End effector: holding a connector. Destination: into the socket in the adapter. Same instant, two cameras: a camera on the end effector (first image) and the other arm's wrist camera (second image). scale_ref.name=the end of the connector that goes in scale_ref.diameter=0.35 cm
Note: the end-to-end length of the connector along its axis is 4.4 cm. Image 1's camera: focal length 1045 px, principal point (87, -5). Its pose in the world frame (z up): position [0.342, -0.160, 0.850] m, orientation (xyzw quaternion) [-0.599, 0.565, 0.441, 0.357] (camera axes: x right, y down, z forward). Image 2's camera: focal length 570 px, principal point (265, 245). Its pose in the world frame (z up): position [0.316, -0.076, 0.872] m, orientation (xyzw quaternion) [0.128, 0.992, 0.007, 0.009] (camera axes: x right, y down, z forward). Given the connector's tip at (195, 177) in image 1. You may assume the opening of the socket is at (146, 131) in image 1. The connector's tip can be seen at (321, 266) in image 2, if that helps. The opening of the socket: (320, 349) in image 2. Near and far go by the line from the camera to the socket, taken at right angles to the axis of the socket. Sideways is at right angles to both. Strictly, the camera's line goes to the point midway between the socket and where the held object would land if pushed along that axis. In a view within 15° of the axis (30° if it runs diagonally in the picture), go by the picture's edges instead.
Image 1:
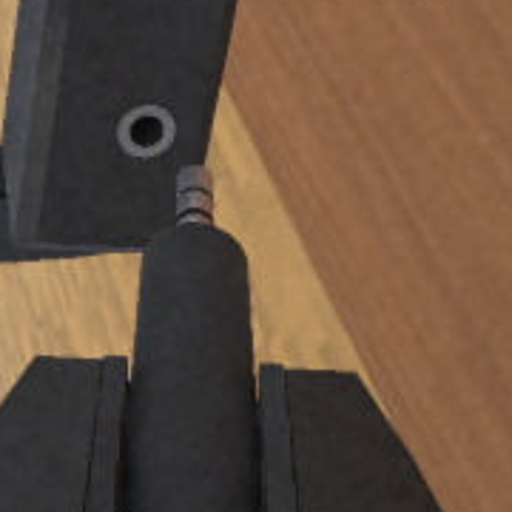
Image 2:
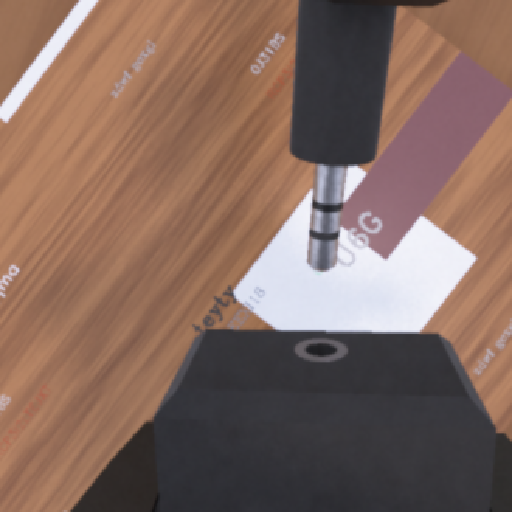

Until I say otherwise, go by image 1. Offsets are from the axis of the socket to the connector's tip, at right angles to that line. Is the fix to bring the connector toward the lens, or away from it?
Toward the lens, 1.6 mm.
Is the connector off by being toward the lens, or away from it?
Away from the lens, 1.6 mm.
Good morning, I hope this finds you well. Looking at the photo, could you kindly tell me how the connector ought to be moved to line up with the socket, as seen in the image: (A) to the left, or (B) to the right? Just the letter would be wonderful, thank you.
A
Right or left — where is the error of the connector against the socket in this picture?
Right
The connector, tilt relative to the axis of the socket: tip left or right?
right
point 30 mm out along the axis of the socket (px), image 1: (216, 307)
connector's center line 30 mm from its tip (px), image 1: (192, 407)
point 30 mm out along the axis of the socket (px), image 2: (321, 82)
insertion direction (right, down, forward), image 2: [0.02, 0.97, 0.25]
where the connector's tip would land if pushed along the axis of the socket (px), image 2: (320, 338)
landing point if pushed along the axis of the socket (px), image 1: (175, 133)
